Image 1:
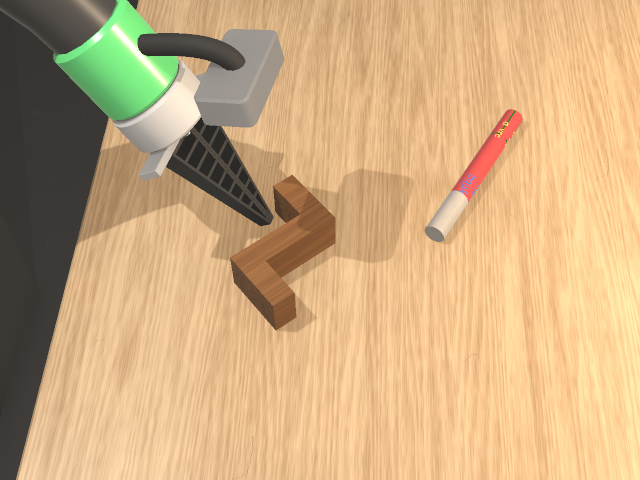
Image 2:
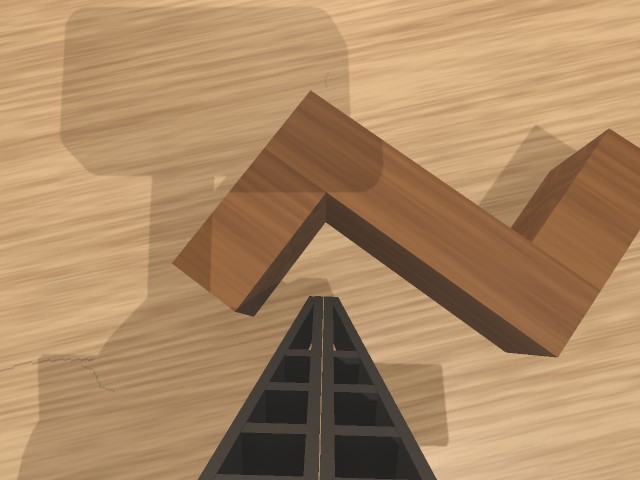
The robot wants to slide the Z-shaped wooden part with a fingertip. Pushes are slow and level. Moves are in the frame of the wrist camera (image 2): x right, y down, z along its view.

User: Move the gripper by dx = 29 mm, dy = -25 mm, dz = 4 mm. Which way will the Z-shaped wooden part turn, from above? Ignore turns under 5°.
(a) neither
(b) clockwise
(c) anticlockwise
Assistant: a

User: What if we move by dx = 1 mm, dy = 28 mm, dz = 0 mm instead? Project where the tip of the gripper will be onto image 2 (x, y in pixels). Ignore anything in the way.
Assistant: (328, 421)

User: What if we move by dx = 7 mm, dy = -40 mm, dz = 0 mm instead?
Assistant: (349, 158)

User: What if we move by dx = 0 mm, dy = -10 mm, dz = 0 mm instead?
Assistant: (323, 273)

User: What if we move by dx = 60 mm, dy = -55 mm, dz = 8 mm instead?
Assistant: (542, 108)
